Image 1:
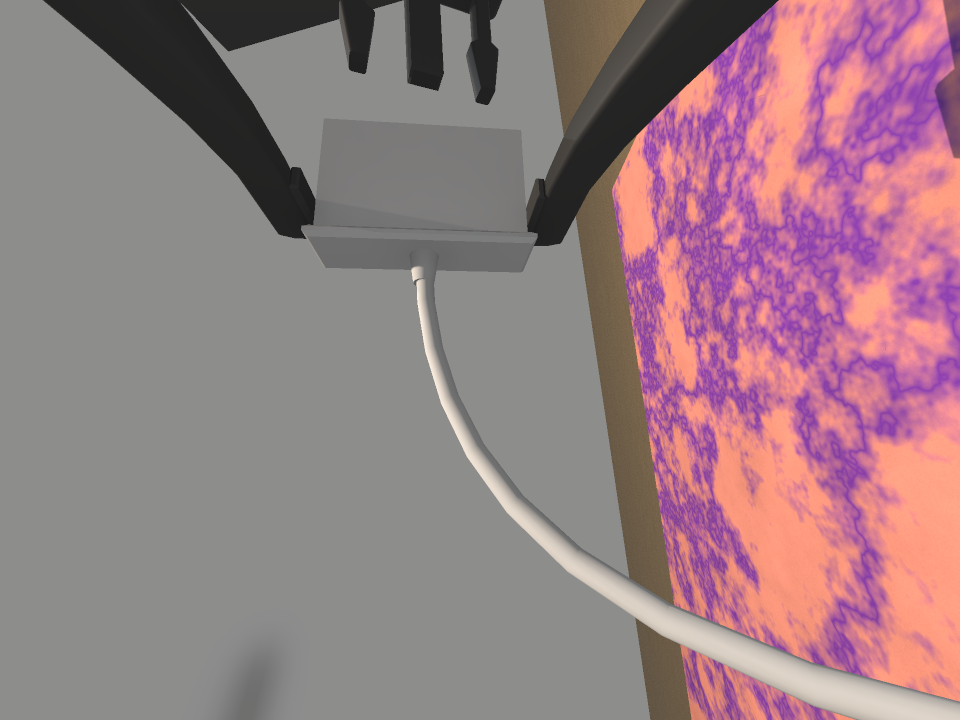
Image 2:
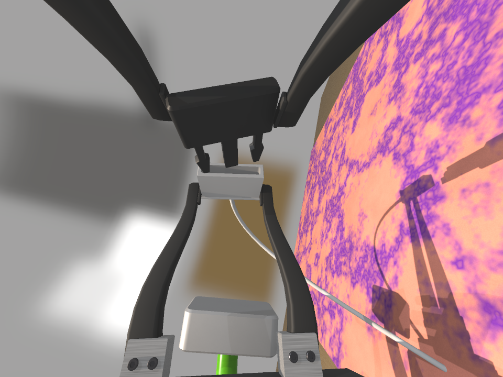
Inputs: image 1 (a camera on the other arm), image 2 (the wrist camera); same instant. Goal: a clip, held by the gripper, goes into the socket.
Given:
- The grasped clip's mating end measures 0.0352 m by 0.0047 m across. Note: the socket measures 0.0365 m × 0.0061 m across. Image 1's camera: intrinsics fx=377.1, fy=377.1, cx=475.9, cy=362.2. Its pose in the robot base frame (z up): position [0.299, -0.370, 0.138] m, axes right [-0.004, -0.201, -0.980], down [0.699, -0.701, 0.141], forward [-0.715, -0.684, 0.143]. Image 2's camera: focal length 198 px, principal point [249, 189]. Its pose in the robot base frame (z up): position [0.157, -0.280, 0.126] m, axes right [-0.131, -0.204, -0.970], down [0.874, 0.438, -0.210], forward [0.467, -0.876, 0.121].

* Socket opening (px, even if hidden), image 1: [425, 142]
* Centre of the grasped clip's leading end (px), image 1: [425, 80]
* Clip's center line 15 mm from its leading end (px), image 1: [422, 19]
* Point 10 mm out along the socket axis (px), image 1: [426, 106]
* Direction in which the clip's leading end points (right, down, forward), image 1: [0.06, 0.99, -0.12]
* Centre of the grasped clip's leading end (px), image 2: [231, 163]
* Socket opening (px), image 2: [231, 169]
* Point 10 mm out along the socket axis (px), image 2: [231, 159]
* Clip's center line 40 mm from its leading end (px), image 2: [225, 107]
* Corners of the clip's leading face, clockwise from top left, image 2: [201, 166], [256, 154], [259, 160], [203, 173]
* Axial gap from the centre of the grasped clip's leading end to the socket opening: 12.0 mm
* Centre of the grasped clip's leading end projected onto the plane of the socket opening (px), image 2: [230, 175]
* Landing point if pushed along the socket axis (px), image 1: [424, 124]
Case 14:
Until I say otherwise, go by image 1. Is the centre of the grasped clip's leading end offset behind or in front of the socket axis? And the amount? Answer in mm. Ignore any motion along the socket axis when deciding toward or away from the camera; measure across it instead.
In front, 4.6 mm
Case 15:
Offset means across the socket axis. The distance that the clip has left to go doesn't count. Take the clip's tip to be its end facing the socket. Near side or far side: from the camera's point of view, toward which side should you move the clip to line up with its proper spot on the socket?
Far side
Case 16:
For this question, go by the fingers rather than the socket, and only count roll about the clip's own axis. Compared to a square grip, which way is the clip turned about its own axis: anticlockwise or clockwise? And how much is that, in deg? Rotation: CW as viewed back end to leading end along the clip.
Anticlockwise, 15°
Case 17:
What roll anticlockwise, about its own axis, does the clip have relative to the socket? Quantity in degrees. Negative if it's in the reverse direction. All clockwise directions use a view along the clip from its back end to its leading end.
15
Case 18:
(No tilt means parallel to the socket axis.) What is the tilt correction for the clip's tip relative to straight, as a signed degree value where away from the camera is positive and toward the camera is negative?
-7°
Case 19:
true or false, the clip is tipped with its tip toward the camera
false
